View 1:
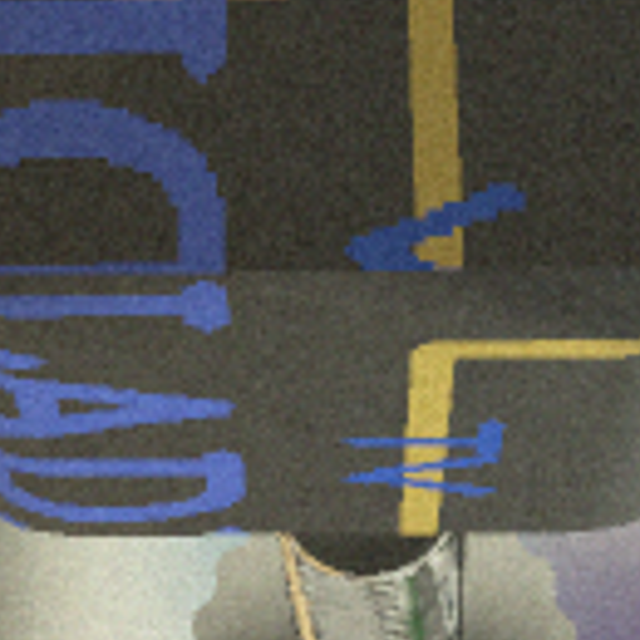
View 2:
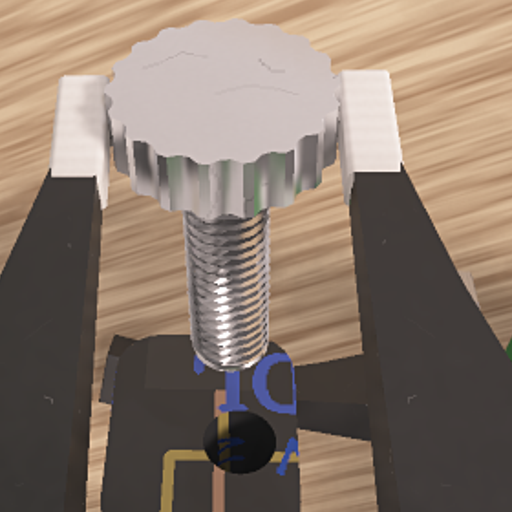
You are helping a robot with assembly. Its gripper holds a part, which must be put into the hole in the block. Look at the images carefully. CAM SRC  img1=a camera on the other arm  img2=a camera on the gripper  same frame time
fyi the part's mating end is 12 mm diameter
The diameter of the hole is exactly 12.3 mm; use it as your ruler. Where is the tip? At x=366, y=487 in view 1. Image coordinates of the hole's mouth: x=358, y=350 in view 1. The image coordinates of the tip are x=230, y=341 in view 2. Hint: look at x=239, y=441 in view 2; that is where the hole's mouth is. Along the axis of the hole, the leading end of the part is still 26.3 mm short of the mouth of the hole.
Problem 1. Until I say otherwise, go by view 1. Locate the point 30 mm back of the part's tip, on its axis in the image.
x=378, y=619
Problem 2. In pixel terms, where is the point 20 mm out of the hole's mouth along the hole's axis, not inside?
x=356, y=474
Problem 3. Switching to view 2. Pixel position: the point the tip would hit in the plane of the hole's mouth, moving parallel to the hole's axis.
x=231, y=444
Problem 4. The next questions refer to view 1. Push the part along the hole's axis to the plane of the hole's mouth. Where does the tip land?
x=371, y=326
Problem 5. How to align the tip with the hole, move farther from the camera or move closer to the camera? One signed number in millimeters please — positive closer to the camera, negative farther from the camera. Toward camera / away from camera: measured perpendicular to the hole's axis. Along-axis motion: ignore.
1.3
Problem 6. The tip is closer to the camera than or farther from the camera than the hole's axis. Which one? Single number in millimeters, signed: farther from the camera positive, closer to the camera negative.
1.3
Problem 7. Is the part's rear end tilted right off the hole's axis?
Yes
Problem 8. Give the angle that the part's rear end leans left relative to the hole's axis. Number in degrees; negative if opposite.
-2
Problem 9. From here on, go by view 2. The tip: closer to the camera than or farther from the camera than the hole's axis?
Closer
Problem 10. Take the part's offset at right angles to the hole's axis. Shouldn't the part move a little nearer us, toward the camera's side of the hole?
No
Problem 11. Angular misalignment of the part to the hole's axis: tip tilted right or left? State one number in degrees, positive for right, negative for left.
1
